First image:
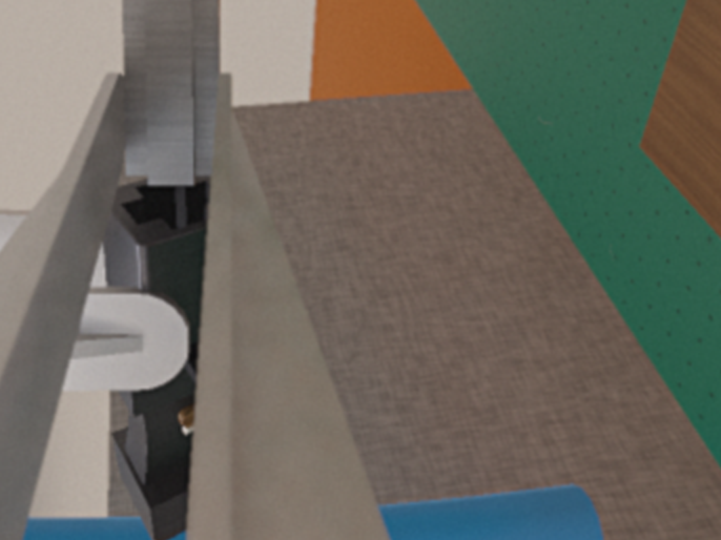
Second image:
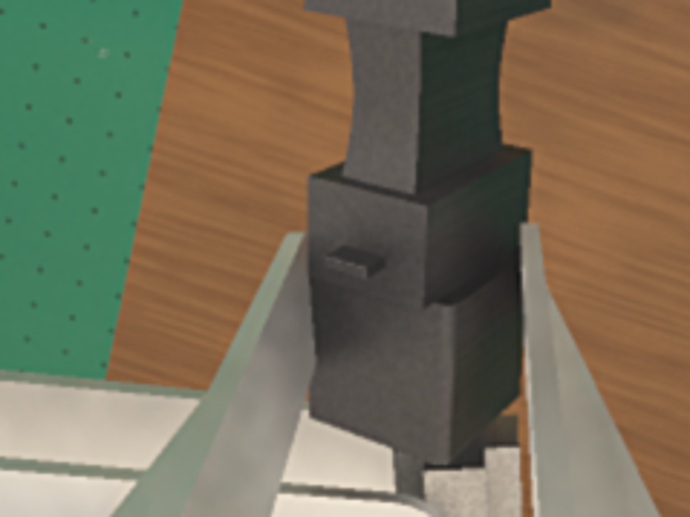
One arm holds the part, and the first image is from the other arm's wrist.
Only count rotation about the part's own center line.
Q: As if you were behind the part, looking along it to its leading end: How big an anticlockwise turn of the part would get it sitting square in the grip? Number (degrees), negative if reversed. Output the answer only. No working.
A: 29

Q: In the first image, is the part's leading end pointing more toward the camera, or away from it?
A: toward
